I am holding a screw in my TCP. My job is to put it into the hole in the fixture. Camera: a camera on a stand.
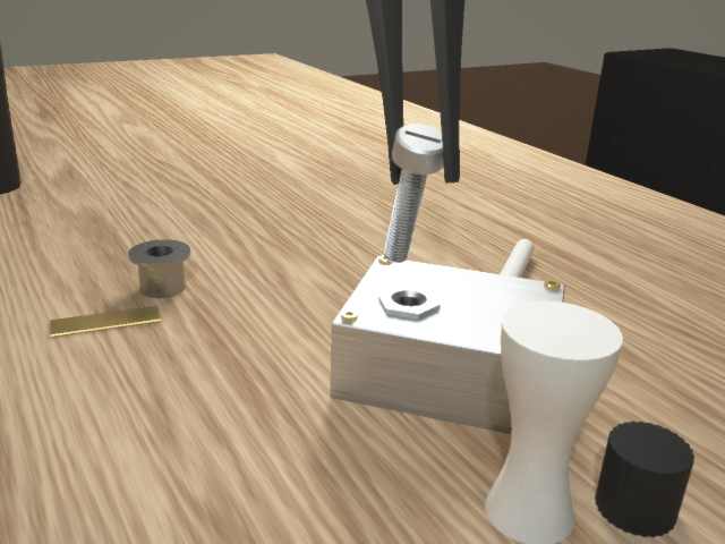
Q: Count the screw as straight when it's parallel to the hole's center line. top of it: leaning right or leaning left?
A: right

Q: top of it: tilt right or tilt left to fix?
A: left

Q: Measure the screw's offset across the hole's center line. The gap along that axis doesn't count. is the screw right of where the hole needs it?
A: no

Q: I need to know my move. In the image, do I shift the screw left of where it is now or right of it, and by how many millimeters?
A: Right of it, 6.6 mm

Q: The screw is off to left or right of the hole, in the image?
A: Left

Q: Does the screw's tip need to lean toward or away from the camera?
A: It needs to lean toward the camera.

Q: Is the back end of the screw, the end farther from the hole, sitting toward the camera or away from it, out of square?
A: Toward the camera

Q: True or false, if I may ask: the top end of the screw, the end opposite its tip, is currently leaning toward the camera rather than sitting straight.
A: True

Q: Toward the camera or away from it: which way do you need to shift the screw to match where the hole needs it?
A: Toward

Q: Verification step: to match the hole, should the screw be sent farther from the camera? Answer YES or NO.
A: NO
